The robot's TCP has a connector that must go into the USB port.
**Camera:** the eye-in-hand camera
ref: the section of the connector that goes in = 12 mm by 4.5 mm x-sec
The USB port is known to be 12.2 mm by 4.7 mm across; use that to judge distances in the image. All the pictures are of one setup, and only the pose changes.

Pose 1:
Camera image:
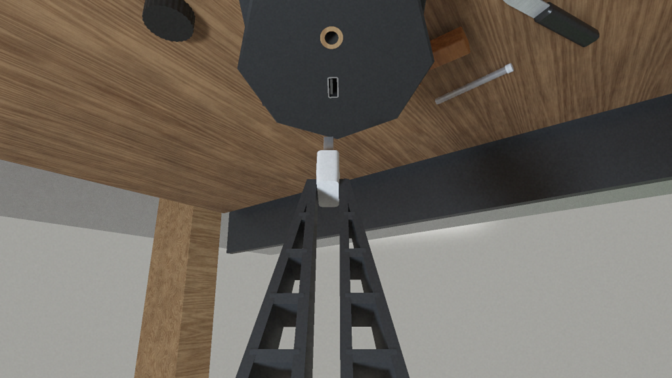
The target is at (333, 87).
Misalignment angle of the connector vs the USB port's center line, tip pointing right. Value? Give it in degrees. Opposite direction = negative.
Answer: 2
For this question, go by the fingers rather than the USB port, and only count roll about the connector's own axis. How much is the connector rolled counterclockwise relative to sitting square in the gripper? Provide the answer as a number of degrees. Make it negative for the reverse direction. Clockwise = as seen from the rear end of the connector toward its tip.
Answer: 0
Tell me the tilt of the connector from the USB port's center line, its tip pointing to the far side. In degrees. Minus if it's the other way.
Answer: -1
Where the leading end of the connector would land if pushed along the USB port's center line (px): (327, 85)

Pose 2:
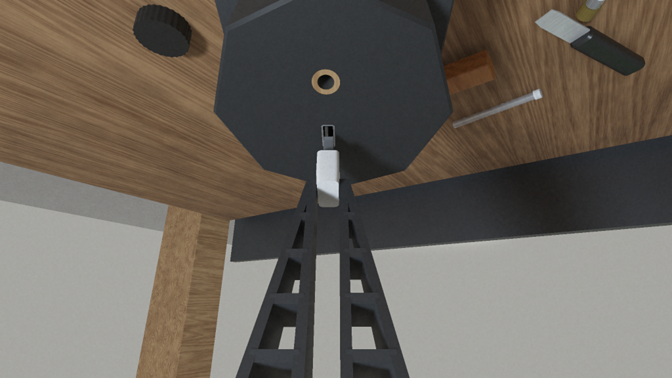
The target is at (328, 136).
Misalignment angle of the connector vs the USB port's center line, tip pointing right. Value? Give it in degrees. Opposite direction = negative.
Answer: -2
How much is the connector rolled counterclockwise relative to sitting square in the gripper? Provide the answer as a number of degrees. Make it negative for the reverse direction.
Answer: 0
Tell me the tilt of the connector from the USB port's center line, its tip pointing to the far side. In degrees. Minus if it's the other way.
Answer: -1
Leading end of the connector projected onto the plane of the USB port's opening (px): (329, 141)

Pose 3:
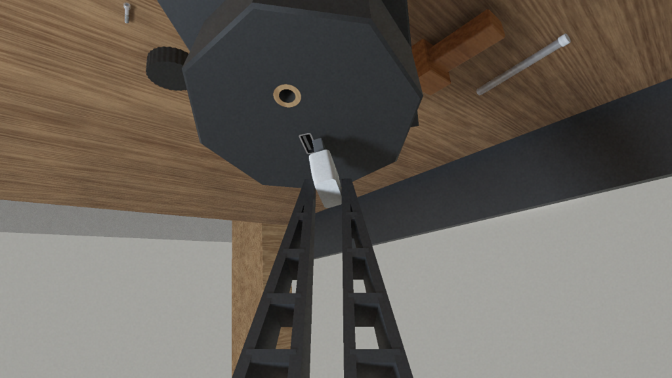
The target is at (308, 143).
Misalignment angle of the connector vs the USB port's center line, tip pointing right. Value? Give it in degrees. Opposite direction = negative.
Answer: -9
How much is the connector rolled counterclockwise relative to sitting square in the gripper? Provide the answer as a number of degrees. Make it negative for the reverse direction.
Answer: 13
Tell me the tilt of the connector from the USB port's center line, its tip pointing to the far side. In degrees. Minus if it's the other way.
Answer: 4
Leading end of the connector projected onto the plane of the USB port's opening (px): (320, 142)

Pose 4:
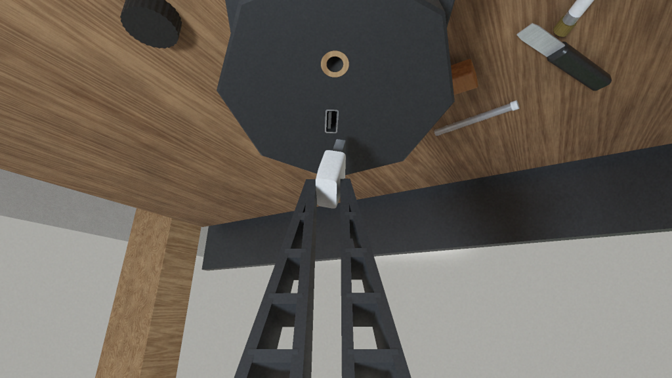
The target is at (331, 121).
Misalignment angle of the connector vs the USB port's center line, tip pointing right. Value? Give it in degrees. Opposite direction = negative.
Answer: 13
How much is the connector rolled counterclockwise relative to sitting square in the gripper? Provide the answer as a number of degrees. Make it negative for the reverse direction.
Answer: -1
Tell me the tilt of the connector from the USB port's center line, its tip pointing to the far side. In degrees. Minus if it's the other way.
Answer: 1
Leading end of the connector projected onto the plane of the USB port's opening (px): (340, 136)

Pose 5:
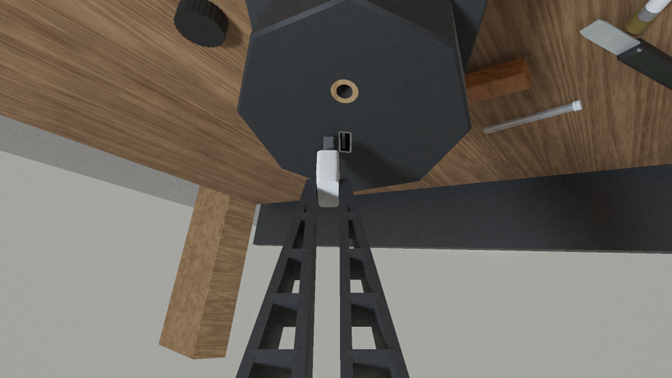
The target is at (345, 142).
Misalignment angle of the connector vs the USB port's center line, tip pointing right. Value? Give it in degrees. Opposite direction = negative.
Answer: -8
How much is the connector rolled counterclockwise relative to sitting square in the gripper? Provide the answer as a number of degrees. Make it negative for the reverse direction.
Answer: 0
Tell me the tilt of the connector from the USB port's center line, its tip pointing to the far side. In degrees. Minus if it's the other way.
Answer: 2
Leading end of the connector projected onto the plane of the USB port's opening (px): (330, 139)

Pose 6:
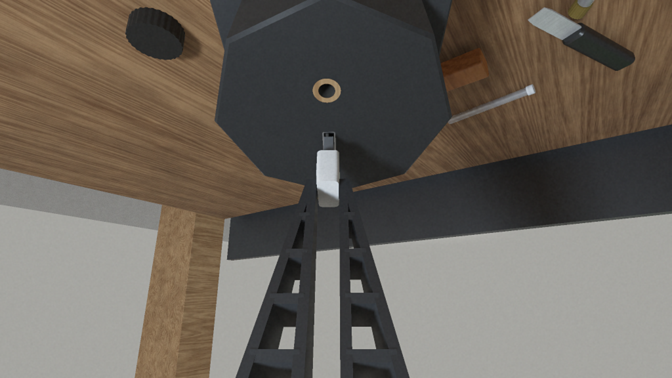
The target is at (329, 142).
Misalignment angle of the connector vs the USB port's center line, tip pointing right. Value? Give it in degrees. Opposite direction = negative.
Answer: 0
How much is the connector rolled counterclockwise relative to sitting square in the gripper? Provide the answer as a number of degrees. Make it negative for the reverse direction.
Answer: 0
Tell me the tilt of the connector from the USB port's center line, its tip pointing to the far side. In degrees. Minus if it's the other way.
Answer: 0
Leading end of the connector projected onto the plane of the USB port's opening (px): (329, 142)

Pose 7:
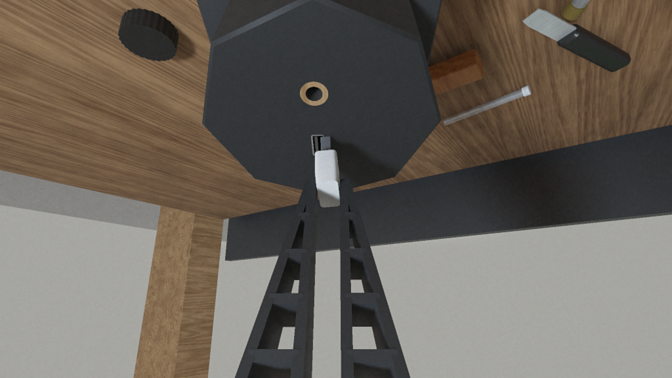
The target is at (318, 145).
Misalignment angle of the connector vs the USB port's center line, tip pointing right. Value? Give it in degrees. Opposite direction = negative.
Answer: -3
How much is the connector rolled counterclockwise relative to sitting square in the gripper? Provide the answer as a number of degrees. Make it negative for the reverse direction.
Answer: 3
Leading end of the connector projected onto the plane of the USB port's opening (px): (326, 145)

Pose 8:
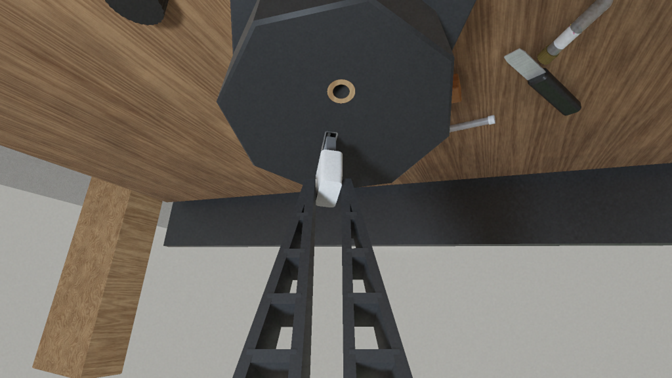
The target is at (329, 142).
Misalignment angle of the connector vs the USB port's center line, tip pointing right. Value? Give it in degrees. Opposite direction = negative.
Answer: 0
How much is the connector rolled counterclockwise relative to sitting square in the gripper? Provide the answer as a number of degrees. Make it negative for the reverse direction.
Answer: -12
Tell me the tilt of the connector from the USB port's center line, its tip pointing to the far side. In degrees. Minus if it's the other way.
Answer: 0
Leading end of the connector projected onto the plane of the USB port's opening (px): (329, 142)
